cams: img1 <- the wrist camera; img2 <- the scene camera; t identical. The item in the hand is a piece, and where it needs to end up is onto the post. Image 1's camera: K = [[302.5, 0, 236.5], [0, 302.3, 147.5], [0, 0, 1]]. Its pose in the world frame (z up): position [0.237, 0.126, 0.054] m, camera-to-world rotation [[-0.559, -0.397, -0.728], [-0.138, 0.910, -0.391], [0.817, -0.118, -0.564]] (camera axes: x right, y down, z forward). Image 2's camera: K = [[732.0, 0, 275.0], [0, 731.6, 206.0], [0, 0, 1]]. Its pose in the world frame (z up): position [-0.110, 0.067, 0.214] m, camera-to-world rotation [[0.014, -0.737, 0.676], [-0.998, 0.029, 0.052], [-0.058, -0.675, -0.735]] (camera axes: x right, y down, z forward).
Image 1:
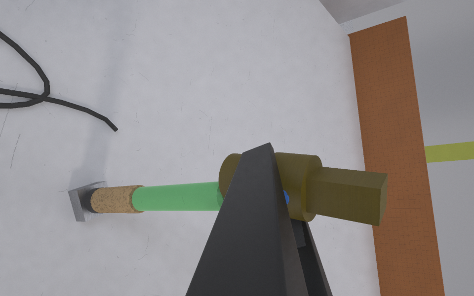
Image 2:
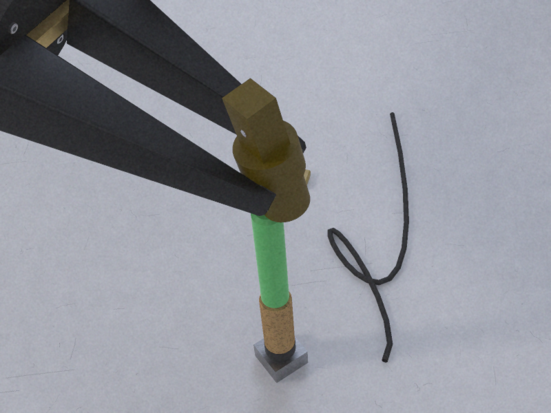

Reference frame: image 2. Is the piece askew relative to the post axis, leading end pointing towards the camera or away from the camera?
away
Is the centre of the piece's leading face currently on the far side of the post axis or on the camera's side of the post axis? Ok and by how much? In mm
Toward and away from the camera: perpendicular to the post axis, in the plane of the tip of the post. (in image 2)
far side, 2.3 mm
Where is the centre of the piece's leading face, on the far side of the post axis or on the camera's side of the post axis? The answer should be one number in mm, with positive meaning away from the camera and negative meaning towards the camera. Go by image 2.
2.3
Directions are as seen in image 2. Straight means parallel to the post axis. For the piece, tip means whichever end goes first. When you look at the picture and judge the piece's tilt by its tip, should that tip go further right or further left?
The tip should go further left.
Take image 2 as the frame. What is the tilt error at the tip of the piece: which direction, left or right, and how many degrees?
Right, 10°
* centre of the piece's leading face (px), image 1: [232, 176]
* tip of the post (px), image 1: [229, 195]
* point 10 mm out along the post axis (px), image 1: [245, 195]
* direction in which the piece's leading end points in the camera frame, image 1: [-0.84, -0.07, 0.54]
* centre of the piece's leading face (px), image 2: [285, 202]
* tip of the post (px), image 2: [266, 210]
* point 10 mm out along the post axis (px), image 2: [265, 196]
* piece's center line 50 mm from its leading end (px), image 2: [260, 130]
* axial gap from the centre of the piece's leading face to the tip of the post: 2.3 mm
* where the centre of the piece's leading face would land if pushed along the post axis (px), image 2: [285, 205]
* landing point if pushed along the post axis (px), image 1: [228, 176]
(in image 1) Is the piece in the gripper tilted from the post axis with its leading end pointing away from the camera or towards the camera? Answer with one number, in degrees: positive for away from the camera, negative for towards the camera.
-2
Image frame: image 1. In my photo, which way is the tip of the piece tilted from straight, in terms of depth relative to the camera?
Toward the camera
